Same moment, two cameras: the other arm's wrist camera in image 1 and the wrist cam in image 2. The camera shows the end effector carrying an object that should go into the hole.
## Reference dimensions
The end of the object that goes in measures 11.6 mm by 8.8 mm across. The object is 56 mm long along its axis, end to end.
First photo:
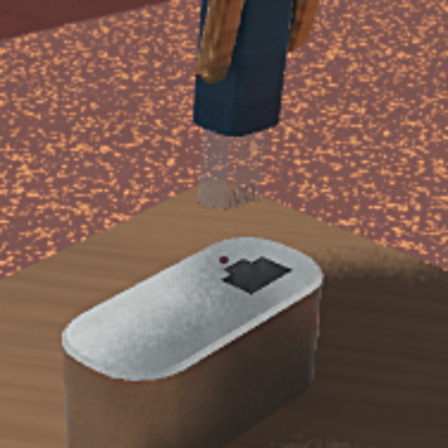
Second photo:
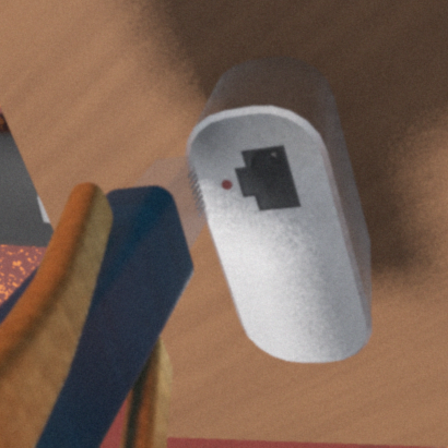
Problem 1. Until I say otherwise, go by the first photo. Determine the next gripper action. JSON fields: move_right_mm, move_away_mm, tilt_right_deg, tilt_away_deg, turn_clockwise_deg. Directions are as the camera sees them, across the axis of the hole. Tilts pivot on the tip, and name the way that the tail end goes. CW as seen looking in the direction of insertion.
{"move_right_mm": 6.2, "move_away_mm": -12.5, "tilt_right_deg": -3, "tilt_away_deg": -7, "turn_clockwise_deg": 0}
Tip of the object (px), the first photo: [228, 201]
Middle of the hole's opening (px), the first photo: [256, 275]
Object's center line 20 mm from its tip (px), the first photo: [238, 98]
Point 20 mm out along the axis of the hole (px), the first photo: [262, 178]
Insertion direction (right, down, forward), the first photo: [-0.01, 0.77, 0.64]
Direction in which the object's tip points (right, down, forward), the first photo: [-0.07, 0.84, 0.54]
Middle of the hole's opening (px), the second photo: [271, 179]
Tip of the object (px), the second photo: [183, 187]
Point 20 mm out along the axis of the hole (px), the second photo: [253, 251]
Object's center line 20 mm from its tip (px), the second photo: [136, 252]
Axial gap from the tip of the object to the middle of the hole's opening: 9.2 mm
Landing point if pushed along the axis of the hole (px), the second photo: [196, 159]
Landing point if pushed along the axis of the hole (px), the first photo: [227, 243]
